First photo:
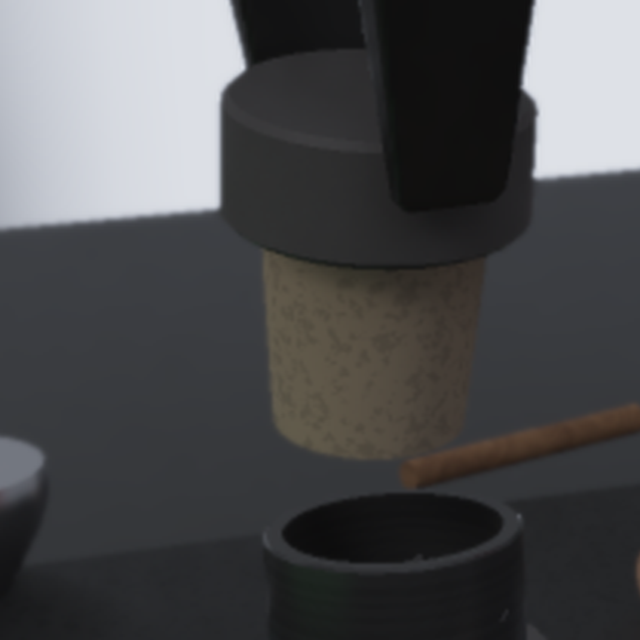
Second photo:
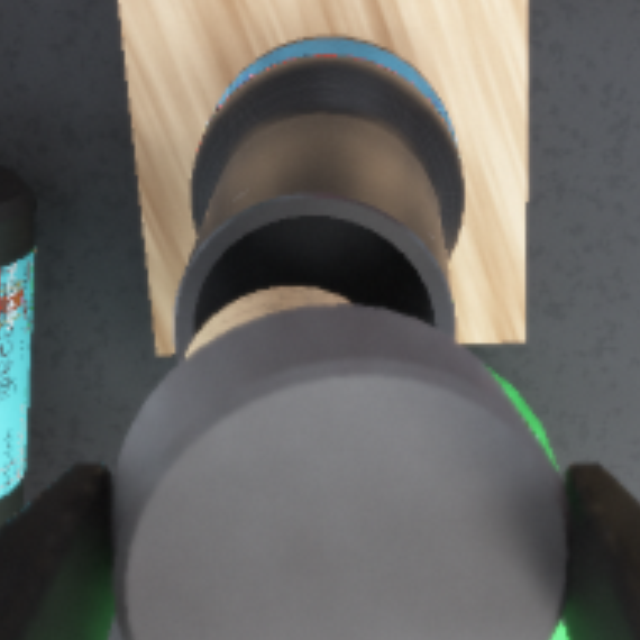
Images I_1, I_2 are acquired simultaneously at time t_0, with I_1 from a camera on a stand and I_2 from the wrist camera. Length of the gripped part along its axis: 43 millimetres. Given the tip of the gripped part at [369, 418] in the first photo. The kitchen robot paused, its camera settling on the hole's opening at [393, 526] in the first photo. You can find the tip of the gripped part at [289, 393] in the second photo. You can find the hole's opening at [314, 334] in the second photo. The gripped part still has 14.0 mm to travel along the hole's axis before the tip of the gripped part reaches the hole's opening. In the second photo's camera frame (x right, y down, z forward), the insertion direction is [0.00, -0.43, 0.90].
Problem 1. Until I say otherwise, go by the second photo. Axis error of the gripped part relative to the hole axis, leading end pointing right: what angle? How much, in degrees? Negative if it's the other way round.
-9
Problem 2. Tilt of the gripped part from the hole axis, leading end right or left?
Left
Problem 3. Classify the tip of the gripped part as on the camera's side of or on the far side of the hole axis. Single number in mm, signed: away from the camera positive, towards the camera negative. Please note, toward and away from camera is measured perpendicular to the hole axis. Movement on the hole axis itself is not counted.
+1.9
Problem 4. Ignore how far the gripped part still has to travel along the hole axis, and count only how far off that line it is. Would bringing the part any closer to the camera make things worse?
No
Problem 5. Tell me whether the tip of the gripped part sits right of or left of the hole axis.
Left
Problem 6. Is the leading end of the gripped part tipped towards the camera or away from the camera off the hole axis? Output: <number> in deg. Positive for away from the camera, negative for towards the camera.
+2
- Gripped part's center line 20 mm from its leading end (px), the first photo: [374, 270]
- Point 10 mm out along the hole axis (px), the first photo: [389, 451]
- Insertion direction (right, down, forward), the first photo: [0.03, 0.97, 0.24]
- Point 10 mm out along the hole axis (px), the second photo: [311, 365]
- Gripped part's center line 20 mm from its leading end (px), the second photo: [314, 469]
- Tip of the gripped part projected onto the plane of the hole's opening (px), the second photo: [295, 347]
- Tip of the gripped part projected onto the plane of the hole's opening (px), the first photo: [374, 524]
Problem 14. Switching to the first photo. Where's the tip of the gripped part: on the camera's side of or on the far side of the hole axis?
Far side
